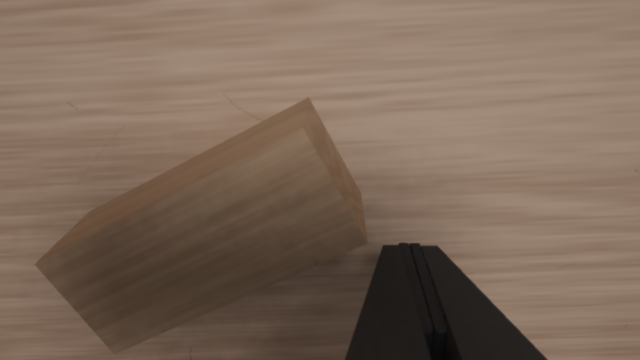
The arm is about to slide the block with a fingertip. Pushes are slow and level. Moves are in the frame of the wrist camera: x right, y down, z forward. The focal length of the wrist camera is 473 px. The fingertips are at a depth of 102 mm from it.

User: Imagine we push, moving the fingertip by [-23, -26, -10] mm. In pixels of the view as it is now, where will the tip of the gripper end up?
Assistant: [296, 154]

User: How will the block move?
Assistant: It slides, and turns counterclockwise by about 45° (seen from above).
